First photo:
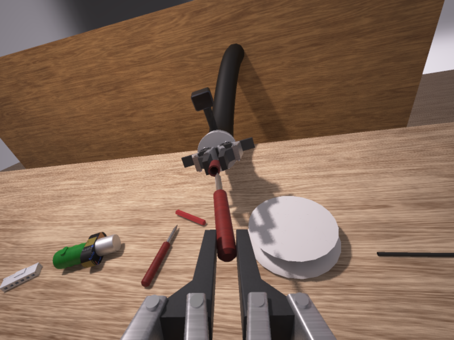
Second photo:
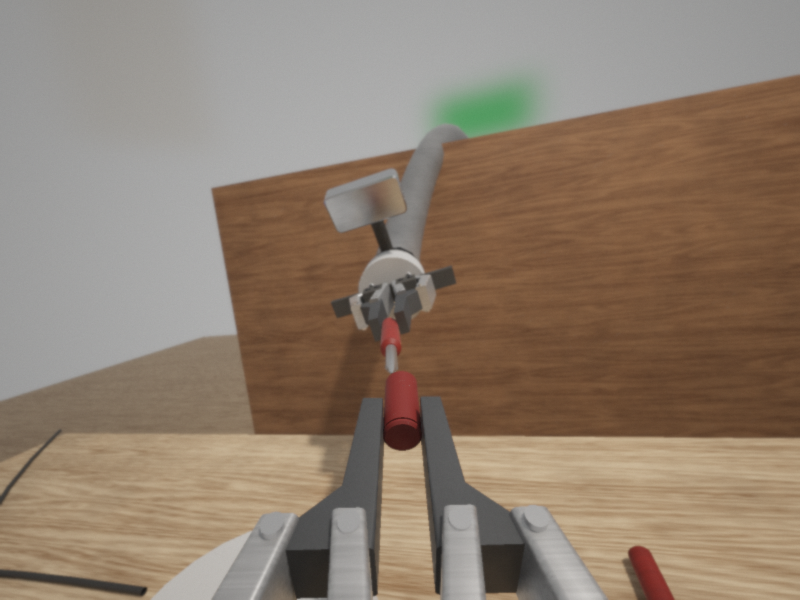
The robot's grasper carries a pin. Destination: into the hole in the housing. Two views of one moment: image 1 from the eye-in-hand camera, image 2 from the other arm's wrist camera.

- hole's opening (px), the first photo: (214, 171)
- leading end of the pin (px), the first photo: (217, 173)
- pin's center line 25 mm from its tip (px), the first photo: (219, 187)
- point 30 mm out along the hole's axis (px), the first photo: (211, 180)
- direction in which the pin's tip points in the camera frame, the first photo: [-0.10, -0.47, 0.88]
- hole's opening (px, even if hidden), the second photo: (401, 384)
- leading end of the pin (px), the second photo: (391, 373)
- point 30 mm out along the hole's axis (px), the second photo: (400, 345)
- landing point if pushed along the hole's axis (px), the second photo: (391, 386)
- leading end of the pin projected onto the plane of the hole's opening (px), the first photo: (217, 170)
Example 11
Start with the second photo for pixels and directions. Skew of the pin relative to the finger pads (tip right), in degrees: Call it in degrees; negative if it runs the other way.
5
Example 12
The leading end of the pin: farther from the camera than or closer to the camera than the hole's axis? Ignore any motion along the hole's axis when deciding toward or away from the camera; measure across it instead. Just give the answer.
farther
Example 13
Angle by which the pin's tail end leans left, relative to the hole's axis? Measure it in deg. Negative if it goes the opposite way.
2
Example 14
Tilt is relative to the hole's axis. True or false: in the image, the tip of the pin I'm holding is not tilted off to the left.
True
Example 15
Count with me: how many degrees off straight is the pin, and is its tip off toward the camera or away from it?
14 degrees, toward the camera.
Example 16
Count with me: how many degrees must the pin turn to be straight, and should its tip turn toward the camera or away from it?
14 degrees, away from the camera.
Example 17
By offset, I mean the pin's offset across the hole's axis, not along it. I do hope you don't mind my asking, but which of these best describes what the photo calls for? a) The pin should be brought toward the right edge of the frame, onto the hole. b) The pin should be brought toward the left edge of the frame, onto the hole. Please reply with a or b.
a
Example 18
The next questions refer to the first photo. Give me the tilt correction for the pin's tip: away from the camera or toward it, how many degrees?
Away from the camera, 11°
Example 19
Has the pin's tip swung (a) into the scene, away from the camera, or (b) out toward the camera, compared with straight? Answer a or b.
b
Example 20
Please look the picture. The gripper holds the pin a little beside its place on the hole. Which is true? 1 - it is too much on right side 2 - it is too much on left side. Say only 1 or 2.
1
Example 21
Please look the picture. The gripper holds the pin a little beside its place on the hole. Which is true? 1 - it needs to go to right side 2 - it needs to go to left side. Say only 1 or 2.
2
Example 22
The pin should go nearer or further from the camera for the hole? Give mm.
Further, 0.9 mm.
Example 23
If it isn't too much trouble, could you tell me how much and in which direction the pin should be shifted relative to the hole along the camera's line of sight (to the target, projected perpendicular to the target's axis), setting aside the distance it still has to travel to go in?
0.9 mm away from the camera
